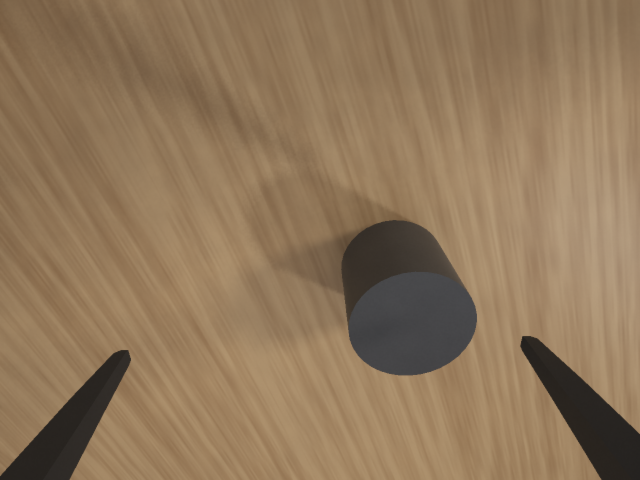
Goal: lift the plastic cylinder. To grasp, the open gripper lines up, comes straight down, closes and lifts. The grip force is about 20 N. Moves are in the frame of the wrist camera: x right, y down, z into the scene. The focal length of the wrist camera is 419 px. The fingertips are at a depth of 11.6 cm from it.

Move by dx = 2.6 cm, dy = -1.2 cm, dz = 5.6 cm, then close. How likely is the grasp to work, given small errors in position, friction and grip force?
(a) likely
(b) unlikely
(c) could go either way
a

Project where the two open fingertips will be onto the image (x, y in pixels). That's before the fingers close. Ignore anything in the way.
[255, 289] and [520, 279]

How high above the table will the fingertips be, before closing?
0.8 cm

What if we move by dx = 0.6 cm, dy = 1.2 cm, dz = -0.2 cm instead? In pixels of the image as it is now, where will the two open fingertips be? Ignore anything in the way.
[149, 402] and [547, 389]

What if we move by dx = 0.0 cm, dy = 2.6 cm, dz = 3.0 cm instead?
[169, 404] and [479, 393]

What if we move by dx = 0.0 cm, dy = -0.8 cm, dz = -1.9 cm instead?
[93, 342] and [560, 325]

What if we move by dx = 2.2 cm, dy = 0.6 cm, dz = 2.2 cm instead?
[227, 355] and [556, 343]

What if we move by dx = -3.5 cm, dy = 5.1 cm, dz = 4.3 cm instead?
[89, 457] and [374, 448]

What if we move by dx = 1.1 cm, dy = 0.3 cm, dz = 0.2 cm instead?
[172, 363] and [555, 350]

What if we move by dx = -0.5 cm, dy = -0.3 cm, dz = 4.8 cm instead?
[171, 313] and [447, 304]
